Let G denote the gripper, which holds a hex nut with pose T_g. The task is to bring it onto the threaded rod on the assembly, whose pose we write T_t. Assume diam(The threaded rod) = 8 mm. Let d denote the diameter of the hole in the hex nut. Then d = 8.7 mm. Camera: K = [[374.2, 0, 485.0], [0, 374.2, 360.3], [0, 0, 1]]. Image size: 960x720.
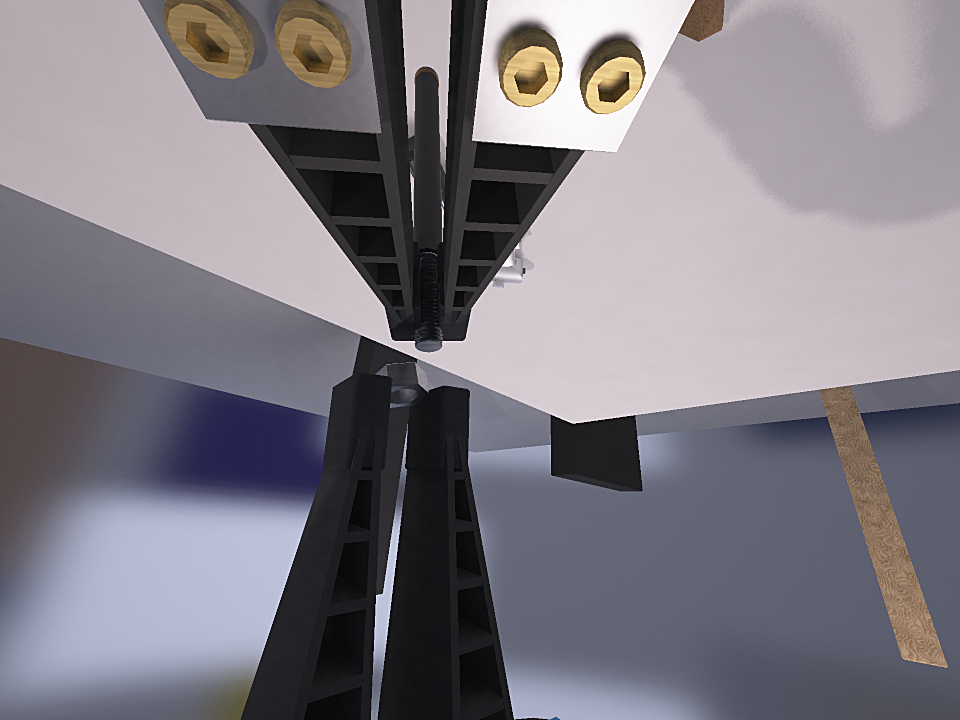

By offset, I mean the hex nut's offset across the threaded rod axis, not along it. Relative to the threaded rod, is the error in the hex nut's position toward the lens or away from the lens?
Away from the lens

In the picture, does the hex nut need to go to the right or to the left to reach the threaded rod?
It needs to go to the right.

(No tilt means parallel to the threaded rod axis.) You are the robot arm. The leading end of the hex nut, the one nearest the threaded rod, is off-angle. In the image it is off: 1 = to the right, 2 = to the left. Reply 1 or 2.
2

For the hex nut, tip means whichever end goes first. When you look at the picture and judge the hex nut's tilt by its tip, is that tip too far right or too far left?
The tip is too far left.

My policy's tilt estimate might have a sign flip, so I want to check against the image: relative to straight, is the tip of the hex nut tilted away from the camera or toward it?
The tip is tilted away from the camera.
